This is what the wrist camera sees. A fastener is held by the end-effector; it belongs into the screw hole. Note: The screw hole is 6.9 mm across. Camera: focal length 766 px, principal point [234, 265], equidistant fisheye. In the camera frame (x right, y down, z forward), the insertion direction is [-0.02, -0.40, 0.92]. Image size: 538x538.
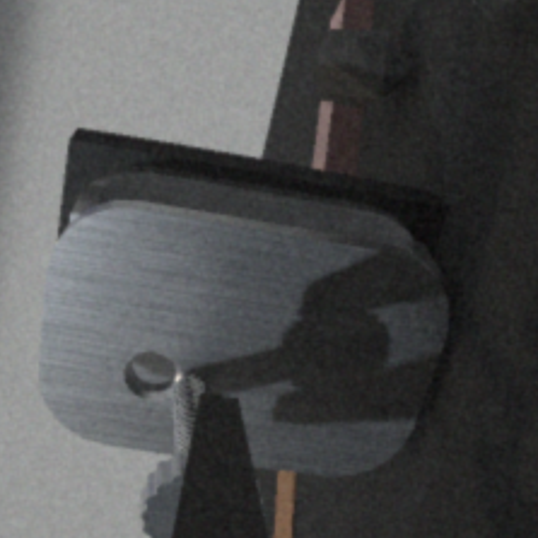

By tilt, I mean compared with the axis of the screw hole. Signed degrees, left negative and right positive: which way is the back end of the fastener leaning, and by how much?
+4°
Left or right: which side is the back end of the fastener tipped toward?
Right
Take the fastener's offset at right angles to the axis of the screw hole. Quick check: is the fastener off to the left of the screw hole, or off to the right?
It's off to the right.
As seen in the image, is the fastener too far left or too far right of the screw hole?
Too far right
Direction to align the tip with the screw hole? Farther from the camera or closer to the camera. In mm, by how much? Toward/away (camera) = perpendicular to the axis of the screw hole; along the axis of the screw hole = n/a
0.8 mm closer
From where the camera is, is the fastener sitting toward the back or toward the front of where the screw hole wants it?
back
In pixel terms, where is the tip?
[191, 391]
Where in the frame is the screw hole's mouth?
[153, 376]
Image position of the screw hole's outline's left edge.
[130, 374]
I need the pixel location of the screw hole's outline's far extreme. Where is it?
[151, 395]
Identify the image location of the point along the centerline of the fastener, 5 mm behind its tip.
[192, 409]
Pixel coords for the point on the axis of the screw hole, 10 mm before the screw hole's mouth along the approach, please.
[147, 414]
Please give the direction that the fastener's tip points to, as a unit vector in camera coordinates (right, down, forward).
[-0.10, -0.37, 0.92]
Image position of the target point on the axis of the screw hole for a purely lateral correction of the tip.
[152, 382]
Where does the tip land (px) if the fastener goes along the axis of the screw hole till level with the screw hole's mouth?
[191, 385]
